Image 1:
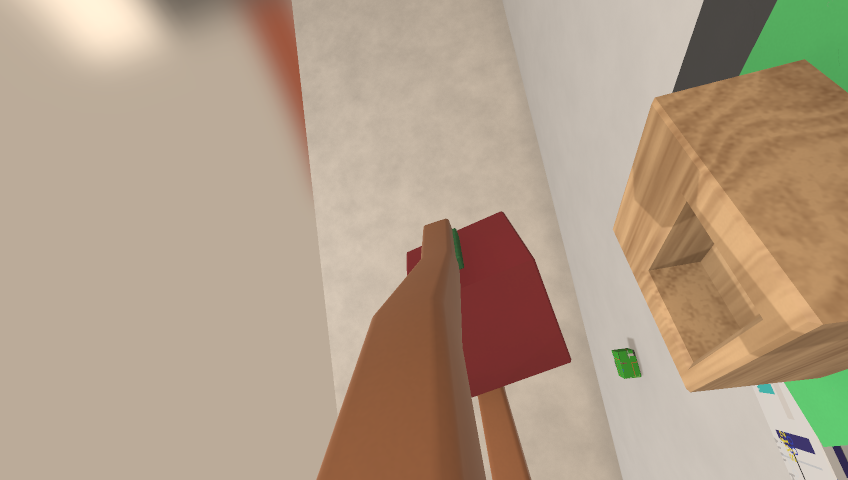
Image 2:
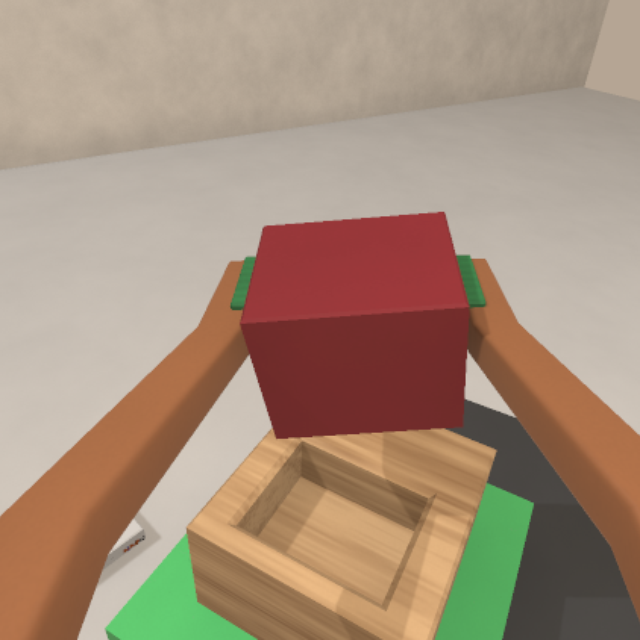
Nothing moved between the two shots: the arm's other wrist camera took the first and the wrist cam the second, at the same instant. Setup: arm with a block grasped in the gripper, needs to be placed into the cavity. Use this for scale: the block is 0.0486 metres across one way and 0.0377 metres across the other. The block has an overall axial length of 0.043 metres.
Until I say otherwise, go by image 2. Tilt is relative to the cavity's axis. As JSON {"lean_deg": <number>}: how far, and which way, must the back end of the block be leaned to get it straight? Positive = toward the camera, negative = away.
{"lean_deg": -8}
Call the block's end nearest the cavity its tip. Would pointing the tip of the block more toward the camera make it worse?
No
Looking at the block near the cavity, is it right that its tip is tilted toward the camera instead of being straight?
No
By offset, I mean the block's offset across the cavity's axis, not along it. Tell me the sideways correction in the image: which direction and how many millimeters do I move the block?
Left, 5.3 mm
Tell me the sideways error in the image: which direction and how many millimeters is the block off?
Right, 5.3 mm
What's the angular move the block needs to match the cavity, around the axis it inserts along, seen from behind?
27 degrees clockwise
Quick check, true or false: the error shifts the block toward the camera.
False
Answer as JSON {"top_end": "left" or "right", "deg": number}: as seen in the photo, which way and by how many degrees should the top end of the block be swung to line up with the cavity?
{"top_end": "right", "deg": 9}
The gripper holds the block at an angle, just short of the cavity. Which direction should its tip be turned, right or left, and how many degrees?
Left, 9 degrees
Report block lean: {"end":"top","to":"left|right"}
{"end":"top","to":"left"}
